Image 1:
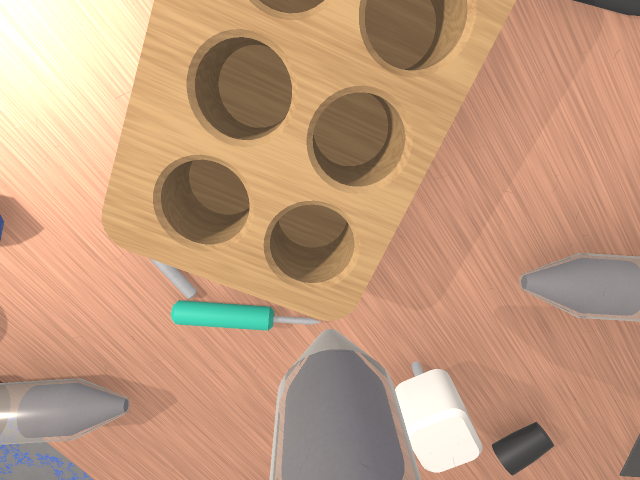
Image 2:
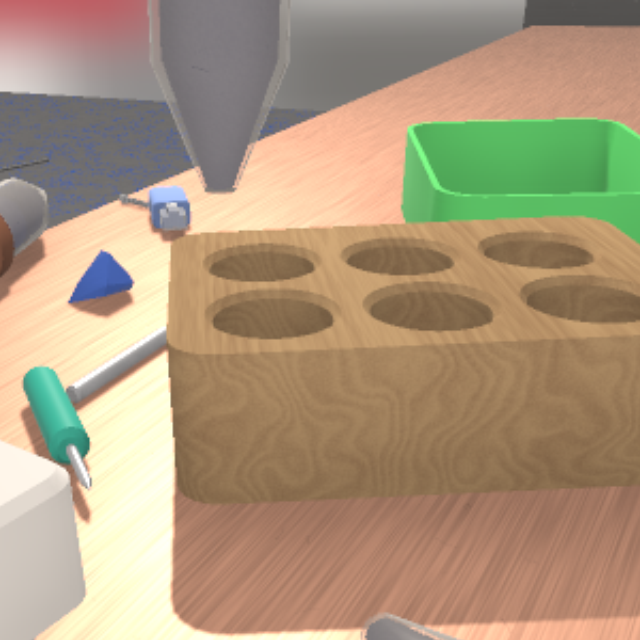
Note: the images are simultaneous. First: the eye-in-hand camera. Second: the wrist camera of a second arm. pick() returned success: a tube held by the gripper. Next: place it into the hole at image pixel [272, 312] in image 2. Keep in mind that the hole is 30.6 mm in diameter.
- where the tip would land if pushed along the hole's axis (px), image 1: (327,286)
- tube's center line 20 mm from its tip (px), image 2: (219,91)
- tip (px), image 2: (220,189)
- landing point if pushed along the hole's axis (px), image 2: (224,331)

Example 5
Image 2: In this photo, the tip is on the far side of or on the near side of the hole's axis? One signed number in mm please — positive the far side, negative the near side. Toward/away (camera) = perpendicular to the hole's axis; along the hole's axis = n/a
-12

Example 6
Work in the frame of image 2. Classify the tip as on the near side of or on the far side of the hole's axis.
near side
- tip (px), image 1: (330,339)

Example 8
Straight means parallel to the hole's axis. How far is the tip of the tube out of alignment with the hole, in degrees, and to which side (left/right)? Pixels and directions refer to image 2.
2 degrees, left

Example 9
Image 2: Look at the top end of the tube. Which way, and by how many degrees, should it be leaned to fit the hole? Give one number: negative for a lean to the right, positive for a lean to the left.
+2°
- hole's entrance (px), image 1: (312,247)
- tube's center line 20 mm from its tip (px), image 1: (334,384)

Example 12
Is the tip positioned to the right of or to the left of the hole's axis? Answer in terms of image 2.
left

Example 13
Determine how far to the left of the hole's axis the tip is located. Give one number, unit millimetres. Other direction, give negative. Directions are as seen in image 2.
12
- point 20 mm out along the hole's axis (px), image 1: (311,271)
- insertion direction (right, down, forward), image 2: [0.04, 0.83, 0.55]
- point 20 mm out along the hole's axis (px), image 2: (272,232)
